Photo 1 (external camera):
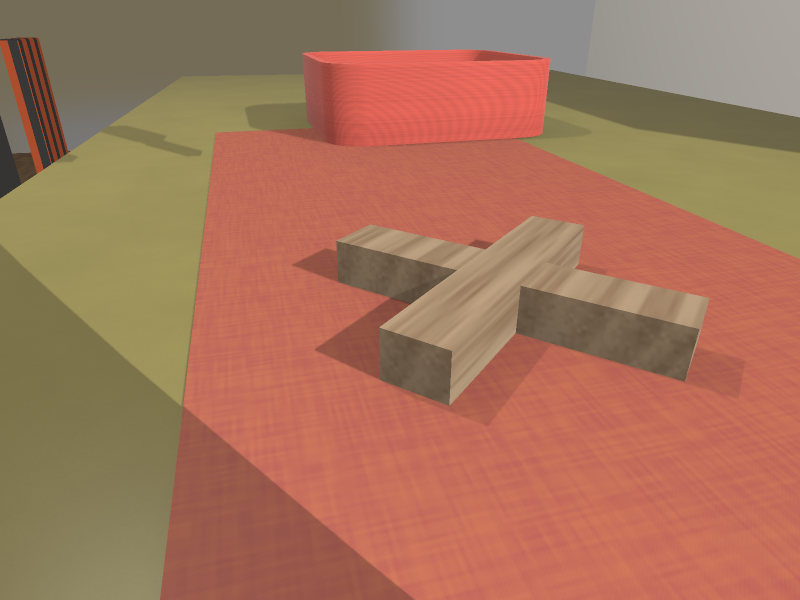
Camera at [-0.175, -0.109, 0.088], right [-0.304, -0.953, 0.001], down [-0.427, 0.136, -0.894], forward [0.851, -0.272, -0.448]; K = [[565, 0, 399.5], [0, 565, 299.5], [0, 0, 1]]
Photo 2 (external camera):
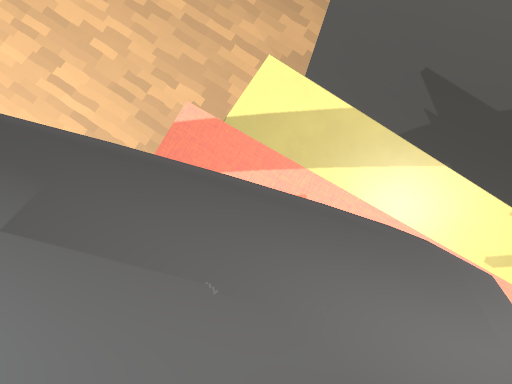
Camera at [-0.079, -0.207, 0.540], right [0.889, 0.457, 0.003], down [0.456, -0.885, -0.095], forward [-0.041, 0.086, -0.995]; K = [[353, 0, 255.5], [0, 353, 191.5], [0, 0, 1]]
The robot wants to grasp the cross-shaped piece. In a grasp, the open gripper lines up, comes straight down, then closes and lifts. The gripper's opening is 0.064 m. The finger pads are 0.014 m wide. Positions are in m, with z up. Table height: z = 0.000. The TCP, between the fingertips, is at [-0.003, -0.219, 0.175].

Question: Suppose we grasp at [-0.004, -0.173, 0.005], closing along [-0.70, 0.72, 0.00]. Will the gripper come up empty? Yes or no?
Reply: No
